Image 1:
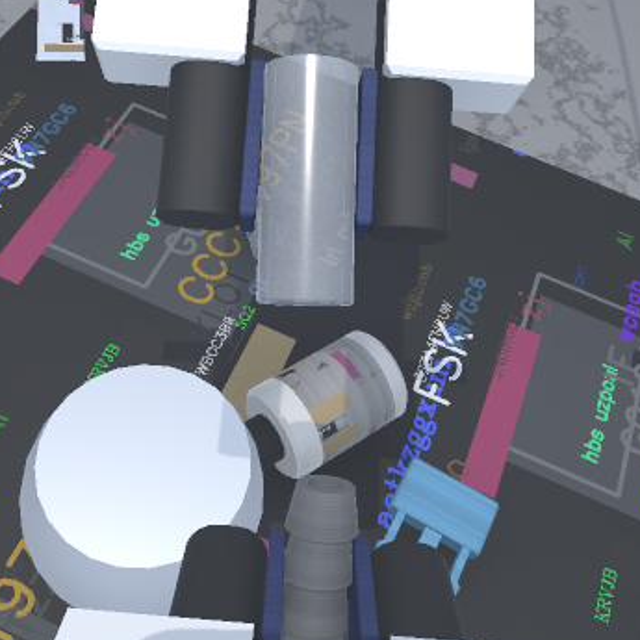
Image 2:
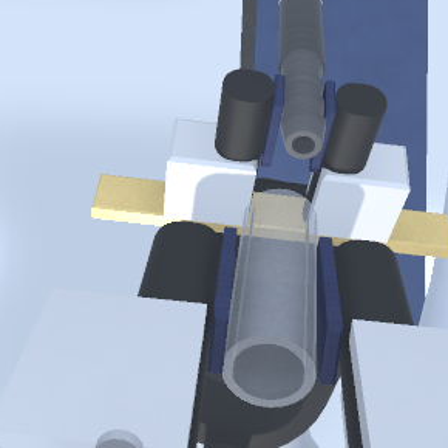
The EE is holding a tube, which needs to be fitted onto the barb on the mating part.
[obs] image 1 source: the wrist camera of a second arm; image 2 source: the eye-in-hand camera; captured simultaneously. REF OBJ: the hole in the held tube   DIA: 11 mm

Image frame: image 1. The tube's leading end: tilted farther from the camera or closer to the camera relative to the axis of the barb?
closer
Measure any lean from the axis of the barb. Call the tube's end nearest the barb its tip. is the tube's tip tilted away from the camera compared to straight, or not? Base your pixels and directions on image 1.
no
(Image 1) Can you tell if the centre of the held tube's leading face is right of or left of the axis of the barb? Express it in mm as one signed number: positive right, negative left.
-5.5
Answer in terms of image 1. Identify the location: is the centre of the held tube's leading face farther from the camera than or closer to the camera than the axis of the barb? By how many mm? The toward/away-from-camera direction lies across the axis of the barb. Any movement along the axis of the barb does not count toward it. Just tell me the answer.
farther, 3.4 mm
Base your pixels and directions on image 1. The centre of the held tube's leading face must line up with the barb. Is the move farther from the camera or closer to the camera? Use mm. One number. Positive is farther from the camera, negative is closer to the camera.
-3.4
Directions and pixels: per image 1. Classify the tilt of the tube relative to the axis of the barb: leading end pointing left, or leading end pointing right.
right
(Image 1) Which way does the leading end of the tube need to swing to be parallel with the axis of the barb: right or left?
left
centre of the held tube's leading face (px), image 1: [304, 303]
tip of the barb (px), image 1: [325, 483]
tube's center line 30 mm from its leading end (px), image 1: [310, 101]
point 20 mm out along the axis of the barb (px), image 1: [339, 344]
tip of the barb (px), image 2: [303, 145]
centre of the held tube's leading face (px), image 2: [280, 218]
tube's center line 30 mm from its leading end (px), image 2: [270, 345]
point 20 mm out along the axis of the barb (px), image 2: [304, 215]
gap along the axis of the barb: 24.8 mm
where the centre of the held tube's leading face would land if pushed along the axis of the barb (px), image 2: [281, 129]
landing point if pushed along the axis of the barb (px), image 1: [288, 472]
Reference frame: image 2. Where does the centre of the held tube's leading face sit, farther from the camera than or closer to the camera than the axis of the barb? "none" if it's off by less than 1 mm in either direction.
closer
